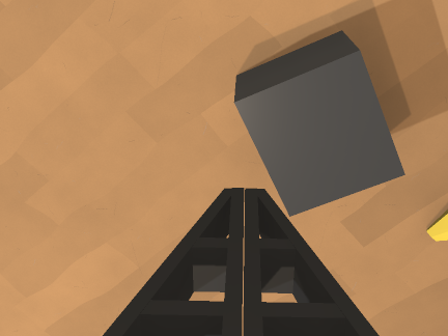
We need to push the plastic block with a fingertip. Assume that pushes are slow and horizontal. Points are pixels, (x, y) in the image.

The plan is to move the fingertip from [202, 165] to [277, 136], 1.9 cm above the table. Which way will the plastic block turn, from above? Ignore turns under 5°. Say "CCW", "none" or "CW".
none
